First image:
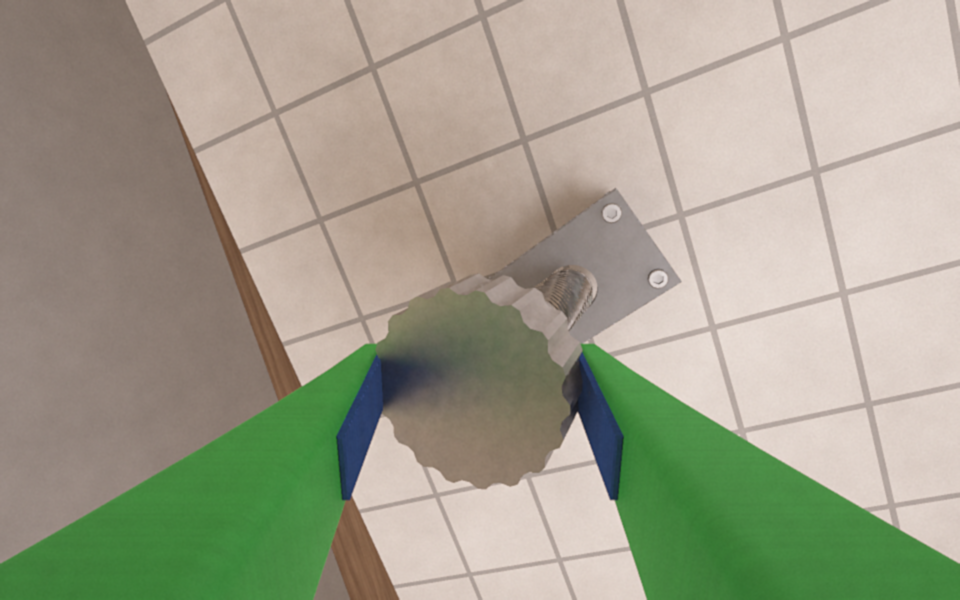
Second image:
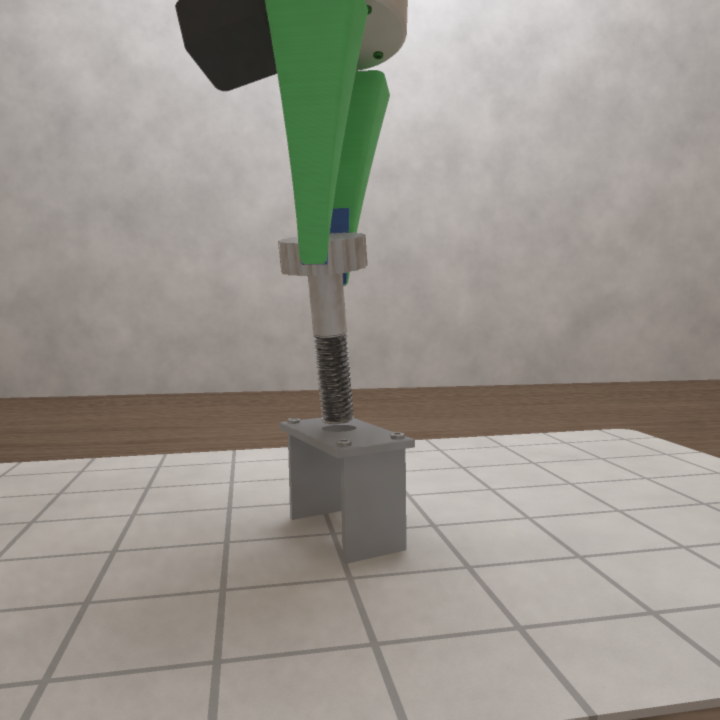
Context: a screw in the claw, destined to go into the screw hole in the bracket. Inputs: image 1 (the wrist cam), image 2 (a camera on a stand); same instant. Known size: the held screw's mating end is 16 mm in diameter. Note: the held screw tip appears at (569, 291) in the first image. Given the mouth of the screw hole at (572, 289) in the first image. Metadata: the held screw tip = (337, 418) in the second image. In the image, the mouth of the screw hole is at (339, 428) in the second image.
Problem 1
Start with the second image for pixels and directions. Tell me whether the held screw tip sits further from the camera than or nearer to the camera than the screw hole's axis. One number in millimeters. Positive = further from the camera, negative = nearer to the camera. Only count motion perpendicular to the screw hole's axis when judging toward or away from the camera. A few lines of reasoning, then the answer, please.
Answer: The second image: leading end at (337, 418), screw hole at (339, 428)
The first image: leading end at (569, 291), screw hole at (572, 289)
Let g be the gap along the axis, d the offset away from the second image's camera, and s the offset to the right in the second image
s ≈ -0.6 mm
In the second image it looks 4.4 mm out along the axis: 0.98 g + 0.2 d = 4.4
In the first image it looks -0.7 mm across the axis (right is positive): 0.97 d + 0.24 s = -0.7
Solving: g = 4.6 mm, d = -0.6 mm
Answer: -0.6
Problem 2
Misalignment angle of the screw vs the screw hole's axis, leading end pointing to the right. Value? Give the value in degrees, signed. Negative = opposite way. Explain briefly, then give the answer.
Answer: Leading end at (337, 418)
50 mm back along its center line: (328, 316)
If it were straight, that would be at (335, 313)
The difference has a component of 6.9 px to the left
At about 2.17 px/mm, that's 6.9 / 2.17 = 3.2 mm
Its tail end leans asin(3.2 / 50) = 4° that way, so its leading end points to the right
Answer: 4
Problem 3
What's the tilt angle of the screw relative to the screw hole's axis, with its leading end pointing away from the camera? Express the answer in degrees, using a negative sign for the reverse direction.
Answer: 11
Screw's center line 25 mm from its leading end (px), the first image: (550, 310)
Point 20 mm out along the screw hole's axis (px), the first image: (570, 305)
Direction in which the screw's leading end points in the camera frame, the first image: [0.38, -0.23, 0.90]
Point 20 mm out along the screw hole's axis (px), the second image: (338, 386)
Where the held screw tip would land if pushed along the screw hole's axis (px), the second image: (337, 428)
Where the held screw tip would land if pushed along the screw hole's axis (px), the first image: (570, 287)
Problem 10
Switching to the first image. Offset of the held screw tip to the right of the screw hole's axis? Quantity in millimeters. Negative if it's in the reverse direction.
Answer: -0.6
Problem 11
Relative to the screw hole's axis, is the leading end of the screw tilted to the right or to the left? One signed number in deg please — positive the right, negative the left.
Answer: 11
